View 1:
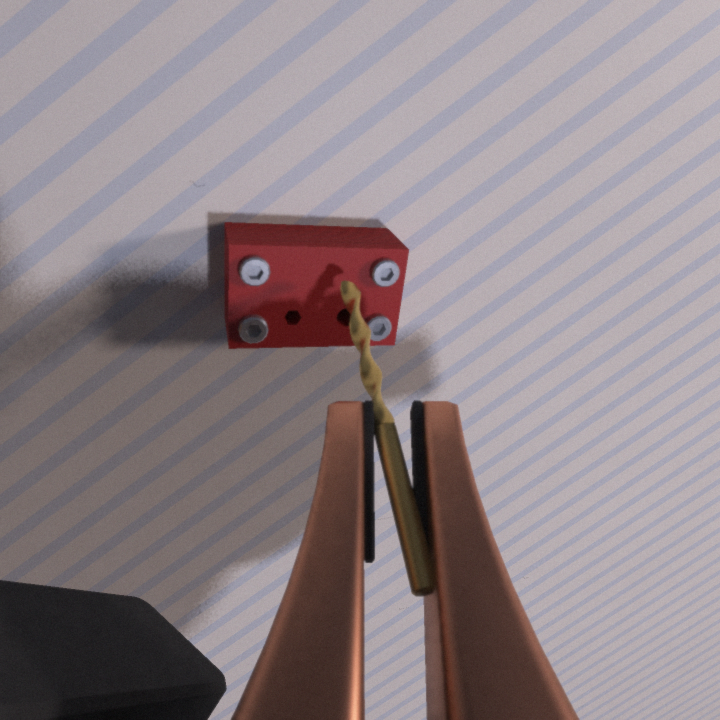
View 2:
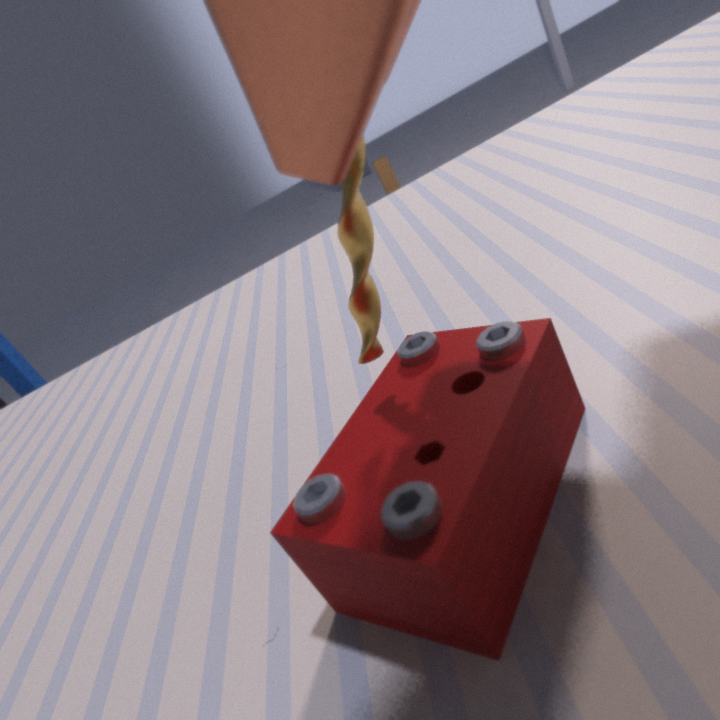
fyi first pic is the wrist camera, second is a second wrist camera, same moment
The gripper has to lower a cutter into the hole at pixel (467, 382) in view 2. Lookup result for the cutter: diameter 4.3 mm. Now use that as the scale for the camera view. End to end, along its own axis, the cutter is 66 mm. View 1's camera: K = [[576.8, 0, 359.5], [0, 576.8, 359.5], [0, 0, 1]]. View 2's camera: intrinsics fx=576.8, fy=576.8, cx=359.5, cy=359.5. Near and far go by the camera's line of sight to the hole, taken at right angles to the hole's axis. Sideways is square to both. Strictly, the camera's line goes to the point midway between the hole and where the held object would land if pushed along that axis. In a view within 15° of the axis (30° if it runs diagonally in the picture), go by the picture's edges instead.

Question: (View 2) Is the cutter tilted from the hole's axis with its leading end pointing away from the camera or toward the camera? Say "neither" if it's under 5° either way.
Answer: Away

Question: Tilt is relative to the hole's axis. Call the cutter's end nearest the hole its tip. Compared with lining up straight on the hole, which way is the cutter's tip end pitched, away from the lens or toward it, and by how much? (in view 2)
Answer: Away from the lens, 16°

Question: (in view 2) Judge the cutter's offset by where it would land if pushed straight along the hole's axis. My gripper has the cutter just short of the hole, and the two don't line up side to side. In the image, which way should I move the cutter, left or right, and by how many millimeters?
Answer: Right, 10 mm

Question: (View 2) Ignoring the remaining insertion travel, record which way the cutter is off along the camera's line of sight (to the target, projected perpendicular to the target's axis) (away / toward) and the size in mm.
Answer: Away, 6 mm

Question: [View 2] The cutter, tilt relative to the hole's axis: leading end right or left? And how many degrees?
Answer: Left, 18°

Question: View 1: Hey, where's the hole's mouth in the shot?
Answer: (346,317)

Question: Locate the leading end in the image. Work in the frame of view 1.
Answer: (348,284)

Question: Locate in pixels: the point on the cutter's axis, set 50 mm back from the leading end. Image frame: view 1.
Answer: (402,497)

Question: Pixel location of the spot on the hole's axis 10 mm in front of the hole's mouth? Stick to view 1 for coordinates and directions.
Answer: (356,335)

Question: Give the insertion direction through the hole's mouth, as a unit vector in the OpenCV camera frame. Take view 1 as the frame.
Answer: [-0.25, -0.48, 0.84]

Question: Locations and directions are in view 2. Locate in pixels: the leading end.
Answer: (370,356)

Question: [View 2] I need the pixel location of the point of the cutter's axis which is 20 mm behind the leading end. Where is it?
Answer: (355,230)

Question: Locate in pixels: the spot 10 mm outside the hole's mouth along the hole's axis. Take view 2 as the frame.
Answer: (438,323)

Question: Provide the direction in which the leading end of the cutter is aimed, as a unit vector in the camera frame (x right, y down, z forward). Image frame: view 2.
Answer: [0.10, 0.73, 0.67]

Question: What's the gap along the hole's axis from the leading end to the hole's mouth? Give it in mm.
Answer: 8 mm

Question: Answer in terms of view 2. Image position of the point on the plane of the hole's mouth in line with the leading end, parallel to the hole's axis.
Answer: (394,396)

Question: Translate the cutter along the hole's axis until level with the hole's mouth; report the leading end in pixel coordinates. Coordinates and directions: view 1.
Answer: (340,272)

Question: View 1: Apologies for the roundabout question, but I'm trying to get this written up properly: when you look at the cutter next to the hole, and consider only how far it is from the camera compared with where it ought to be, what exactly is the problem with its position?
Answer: It's too close to the camera

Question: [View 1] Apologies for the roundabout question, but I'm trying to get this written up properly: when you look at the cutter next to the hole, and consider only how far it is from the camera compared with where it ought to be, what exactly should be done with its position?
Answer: Move it farther from the camera
